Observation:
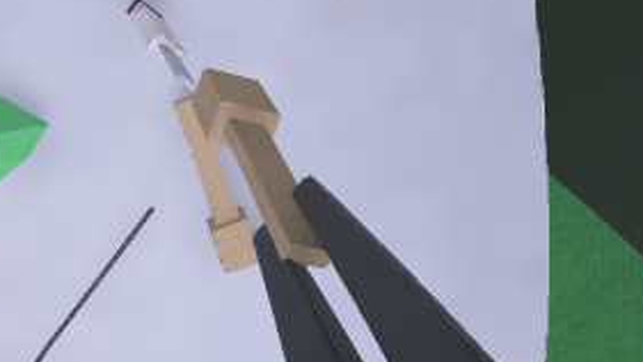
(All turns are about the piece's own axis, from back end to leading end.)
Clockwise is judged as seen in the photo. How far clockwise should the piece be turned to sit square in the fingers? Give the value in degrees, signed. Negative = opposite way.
23
